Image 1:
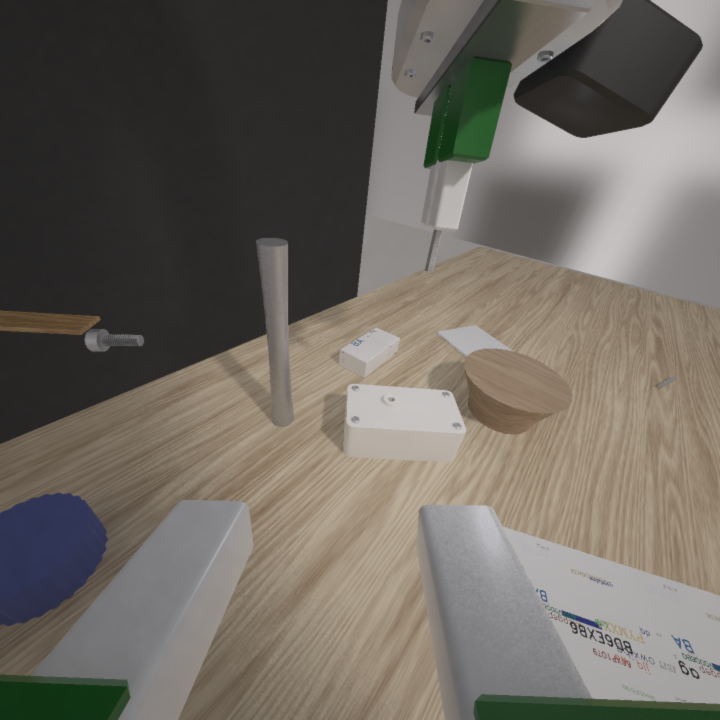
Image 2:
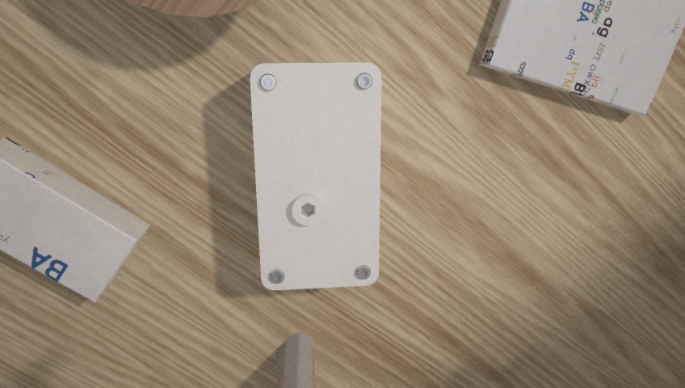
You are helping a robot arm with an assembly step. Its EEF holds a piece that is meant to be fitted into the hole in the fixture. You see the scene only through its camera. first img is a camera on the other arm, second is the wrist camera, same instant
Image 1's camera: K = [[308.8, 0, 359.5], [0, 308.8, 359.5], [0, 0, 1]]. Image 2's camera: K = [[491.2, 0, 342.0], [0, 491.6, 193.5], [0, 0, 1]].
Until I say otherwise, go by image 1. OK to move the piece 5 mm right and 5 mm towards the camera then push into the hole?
Not yet. That move goes the wrong way. Tilt the piece's rear end 2° towards the camera, pivoting on its tip. Shift the piece 5 mm left and 5 mm towards the camera. Then slide it straight in.
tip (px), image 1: [428, 271]
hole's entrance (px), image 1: [391, 398]
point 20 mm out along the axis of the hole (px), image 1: [396, 375]
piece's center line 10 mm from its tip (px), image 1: [433, 251]
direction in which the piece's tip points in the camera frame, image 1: [-0.11, 0.83, 0.55]
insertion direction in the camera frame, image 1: [-0.10, 0.81, 0.57]
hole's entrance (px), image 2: [307, 210]
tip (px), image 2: [299, 343]
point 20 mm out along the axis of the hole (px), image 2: [309, 231]
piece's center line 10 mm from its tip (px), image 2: [298, 385]
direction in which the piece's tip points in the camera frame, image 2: [-0.06, -0.26, 0.96]
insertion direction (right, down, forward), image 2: [-0.10, -0.27, 0.96]
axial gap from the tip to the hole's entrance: 86 mm
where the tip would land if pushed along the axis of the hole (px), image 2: [296, 193]
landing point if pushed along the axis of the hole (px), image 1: [399, 395]
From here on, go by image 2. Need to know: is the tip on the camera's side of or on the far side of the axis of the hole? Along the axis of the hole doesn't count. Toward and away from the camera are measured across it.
camera's side
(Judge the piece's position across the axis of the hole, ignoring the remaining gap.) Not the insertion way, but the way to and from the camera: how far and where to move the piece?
6 mm farther from the camera
